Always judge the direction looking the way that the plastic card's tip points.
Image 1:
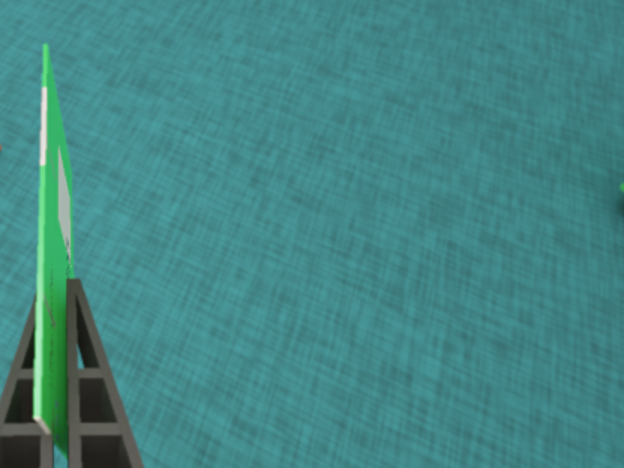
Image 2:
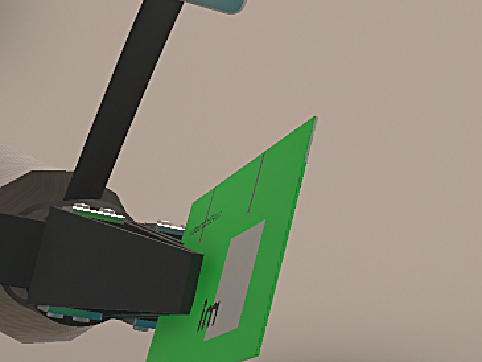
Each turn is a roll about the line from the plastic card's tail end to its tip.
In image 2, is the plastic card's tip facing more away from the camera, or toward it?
Toward

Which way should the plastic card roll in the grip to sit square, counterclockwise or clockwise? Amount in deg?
Clockwise, 7°
